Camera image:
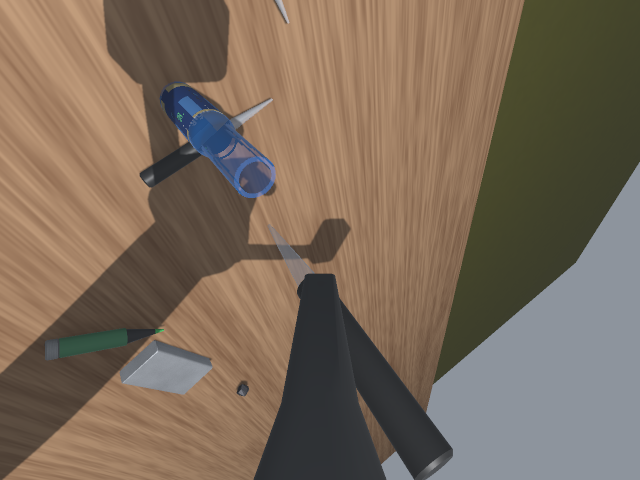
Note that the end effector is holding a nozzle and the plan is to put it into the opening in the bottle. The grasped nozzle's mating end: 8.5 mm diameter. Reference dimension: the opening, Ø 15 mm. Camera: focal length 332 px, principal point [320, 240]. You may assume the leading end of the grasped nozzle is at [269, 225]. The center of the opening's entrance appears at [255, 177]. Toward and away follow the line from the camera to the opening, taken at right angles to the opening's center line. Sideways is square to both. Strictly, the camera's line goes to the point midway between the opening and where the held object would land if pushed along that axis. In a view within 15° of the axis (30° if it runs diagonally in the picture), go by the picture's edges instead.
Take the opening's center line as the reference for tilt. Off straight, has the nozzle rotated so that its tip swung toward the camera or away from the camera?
Away from the camera
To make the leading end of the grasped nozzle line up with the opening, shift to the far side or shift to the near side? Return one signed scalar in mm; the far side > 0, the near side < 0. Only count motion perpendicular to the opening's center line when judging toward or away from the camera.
-18
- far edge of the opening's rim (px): [264, 188]
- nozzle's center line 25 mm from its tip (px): [292, 259]
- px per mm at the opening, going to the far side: 2.0
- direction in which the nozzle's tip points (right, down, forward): [-0.48, -0.57, 0.67]
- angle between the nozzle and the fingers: 28 deg
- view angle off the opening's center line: 36 deg
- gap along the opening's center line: 8 mm
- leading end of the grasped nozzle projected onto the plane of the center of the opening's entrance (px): [261, 216]
